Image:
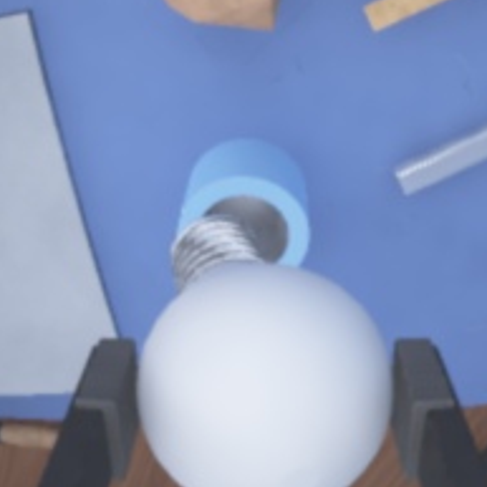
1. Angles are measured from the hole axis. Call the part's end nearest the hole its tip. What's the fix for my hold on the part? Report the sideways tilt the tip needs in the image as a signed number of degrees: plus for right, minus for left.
15°
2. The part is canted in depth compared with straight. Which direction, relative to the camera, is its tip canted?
Away from the camera
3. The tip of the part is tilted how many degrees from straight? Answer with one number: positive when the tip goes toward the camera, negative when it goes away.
-2°
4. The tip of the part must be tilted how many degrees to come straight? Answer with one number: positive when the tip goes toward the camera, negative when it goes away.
+2°
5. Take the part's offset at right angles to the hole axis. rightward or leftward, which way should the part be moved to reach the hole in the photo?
rightward
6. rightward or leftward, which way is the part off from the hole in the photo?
leftward
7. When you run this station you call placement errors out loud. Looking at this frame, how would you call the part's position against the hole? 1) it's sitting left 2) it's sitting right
1
